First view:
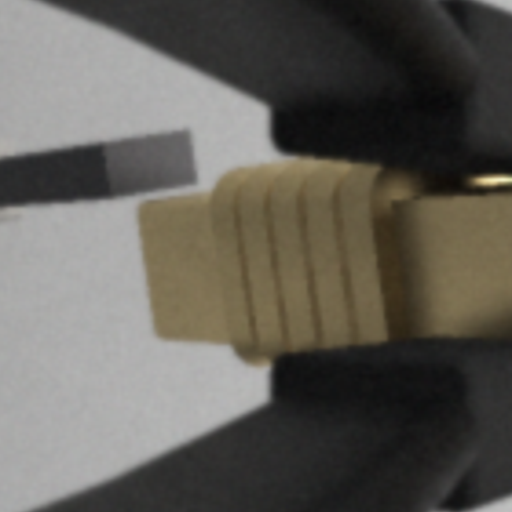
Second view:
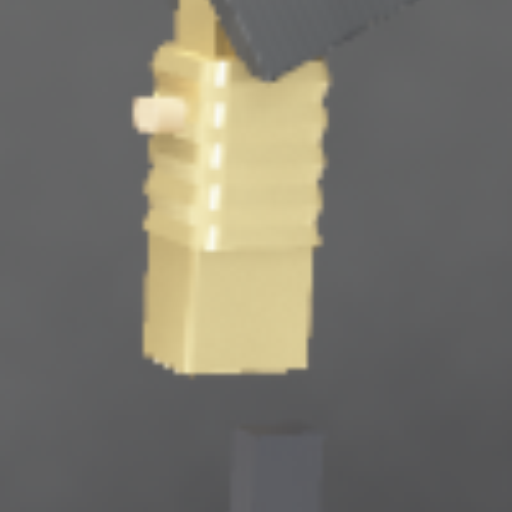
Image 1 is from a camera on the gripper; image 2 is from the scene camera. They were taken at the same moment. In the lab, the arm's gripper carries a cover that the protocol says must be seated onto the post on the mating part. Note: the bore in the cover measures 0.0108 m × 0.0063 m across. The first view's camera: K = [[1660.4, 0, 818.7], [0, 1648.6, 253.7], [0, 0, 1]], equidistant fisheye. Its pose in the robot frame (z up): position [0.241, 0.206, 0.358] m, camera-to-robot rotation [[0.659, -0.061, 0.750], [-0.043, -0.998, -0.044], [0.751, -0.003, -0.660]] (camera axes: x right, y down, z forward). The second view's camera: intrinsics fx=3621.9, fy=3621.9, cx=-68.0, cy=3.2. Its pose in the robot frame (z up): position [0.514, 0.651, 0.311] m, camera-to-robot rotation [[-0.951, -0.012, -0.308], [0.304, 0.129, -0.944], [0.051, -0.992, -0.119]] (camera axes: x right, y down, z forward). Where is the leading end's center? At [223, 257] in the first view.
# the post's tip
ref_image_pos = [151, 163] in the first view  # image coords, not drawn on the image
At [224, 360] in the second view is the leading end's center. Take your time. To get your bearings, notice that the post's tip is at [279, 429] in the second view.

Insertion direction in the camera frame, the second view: [-0.05, 0.99, 0.12]
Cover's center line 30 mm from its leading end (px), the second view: [236, 145]
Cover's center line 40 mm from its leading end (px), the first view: [450, 254]
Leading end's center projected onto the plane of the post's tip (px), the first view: [191, 257]
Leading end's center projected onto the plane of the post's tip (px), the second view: [221, 412]
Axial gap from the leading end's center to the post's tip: 7.2 mm
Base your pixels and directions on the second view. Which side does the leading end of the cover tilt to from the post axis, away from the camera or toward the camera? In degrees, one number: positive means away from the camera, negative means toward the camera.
0
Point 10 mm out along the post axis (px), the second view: [284, 356]
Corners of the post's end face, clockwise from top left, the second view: [234, 426], [302, 422], [324, 432], [256, 436]
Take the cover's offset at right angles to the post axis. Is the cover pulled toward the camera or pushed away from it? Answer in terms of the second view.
pushed
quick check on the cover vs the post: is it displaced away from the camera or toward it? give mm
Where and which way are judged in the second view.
away from the camera, 7.6 mm
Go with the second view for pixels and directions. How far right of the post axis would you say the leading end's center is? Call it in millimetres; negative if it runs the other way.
-8.0
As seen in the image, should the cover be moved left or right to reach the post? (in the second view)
Right
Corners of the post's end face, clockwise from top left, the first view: [103, 142], [190, 128], [198, 184], [111, 199]
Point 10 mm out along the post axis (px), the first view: [193, 158]
